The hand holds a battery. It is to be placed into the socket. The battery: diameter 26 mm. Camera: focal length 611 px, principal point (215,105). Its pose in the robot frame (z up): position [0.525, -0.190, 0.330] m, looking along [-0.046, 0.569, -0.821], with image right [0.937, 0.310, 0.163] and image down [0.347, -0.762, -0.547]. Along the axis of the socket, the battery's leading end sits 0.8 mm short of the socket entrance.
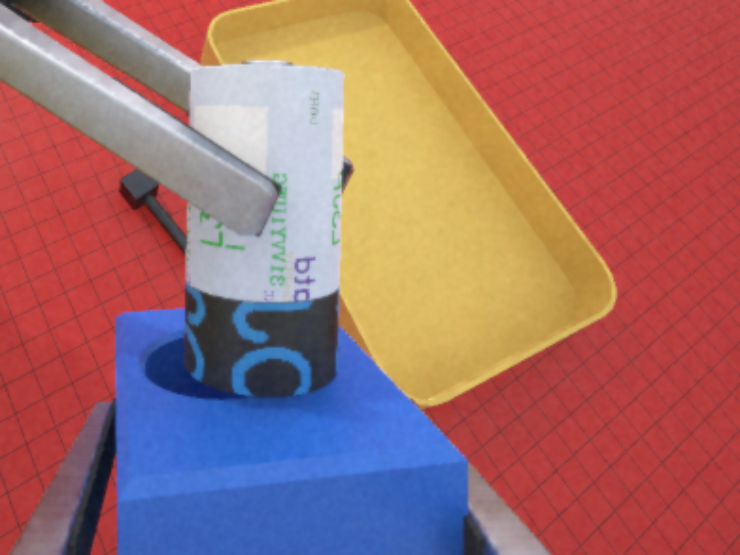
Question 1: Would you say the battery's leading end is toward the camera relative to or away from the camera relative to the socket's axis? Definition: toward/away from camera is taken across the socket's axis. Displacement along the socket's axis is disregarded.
toward
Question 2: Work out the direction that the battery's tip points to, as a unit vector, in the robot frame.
[0.33, -0.78, -0.54]
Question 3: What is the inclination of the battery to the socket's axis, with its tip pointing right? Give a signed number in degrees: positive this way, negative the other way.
-1.5
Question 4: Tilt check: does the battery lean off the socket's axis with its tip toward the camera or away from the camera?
toward
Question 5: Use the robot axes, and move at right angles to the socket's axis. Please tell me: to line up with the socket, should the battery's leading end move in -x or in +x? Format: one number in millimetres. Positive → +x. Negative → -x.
-6
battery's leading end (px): (260,364)
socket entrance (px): (221,357)
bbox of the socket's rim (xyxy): [145, 327, 297, 396]
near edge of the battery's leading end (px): (263,399)
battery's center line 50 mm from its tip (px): (266,70)
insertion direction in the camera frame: [0.00, 1.00, 0.03]
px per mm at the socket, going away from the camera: 2.5
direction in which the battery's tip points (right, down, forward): [-0.02, 1.00, -0.01]
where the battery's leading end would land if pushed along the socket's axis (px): (260,368)
